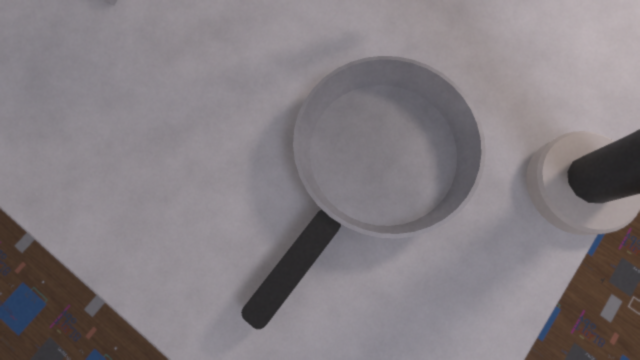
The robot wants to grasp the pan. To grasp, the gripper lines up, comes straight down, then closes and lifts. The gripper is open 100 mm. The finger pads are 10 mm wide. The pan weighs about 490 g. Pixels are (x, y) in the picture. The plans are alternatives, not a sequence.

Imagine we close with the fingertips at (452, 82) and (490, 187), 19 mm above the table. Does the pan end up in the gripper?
No.

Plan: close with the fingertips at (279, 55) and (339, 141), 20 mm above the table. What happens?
It swings in the fingers, since they grip too far from its center of mass.
